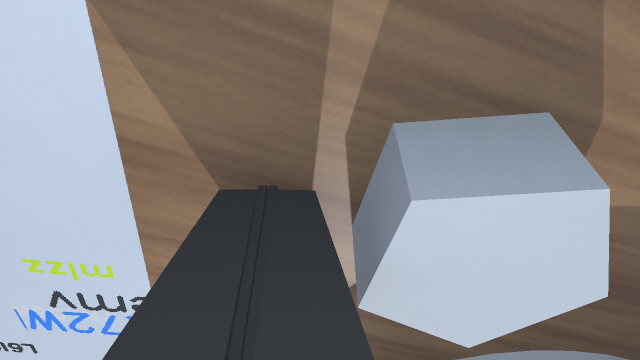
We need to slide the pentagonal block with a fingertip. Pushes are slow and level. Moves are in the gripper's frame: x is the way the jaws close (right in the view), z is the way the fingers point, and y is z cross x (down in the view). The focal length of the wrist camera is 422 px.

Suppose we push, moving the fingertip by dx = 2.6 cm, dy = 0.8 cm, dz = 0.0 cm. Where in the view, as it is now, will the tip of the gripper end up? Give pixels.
(392, 236)

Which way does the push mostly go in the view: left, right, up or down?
right

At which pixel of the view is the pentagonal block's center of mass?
(471, 232)

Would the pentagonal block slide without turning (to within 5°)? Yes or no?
No
